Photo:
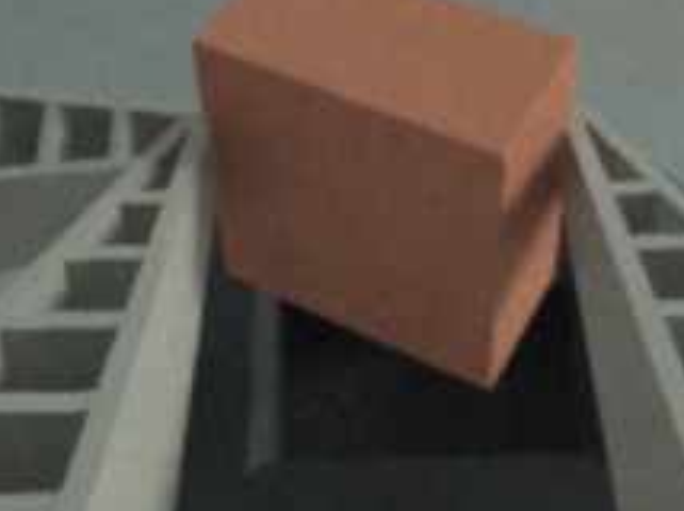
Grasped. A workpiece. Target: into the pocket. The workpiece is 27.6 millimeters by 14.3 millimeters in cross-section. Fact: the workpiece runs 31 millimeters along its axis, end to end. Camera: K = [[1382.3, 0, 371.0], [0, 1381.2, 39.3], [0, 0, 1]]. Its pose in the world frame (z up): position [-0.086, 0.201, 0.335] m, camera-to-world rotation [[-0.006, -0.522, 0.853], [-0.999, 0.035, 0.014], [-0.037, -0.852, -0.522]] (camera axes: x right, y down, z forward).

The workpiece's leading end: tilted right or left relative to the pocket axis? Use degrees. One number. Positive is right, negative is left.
-0.6
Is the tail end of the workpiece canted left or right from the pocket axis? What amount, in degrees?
right, 0.6°
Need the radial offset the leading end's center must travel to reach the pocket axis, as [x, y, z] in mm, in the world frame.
[-3.2, -3.6, -1.2]
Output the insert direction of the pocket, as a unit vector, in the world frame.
[0.35, 0.00, -0.94]
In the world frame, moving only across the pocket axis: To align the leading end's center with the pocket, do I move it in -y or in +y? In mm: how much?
-y, 3.6 mm
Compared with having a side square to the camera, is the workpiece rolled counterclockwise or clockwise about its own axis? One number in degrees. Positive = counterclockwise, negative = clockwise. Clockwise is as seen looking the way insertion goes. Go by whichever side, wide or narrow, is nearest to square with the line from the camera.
-28.9
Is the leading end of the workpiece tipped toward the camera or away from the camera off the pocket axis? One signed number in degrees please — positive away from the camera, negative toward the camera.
-8.7
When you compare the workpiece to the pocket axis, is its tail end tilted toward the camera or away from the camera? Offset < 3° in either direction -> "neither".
away
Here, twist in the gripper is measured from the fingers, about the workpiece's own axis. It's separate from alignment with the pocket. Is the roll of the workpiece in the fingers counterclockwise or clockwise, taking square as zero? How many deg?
clockwise, 28.9°
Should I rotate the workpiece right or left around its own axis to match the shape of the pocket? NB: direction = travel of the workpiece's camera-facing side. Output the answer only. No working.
right
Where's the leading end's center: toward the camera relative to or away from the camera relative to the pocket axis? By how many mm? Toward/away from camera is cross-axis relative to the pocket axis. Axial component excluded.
away, 3.4 mm
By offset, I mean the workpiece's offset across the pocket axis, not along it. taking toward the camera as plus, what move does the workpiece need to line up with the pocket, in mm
+3.4 mm
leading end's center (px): (389, 274)
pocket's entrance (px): (428, 361)
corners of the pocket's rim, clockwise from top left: (275, 283), (577, 275), (596, 445), (269, 453)
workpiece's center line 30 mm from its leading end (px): (385, 48)
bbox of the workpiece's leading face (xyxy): [227, 173, 553, 391]
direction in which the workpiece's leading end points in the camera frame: [0.02, 0.72, 0.69]
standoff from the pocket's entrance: 12.1 mm
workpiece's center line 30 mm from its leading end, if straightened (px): (381, 91)
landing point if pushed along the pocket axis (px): (392, 331)
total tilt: 8.7°
